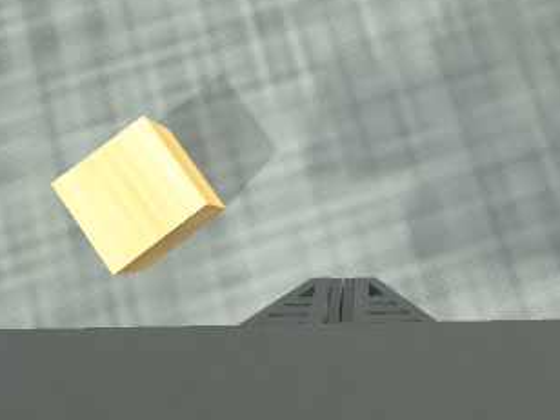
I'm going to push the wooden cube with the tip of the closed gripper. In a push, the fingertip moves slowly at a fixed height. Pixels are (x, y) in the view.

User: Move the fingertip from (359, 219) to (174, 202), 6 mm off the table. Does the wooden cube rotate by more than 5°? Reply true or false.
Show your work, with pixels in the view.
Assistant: In the view, it goes mostly left.
The center of mass is at (143, 196). Projected to the push's height, it's at (149, 198).
The push's line passes through the center of mass.
Pushing left, through the center of mass, slides it with almost no turn.
Answer: false
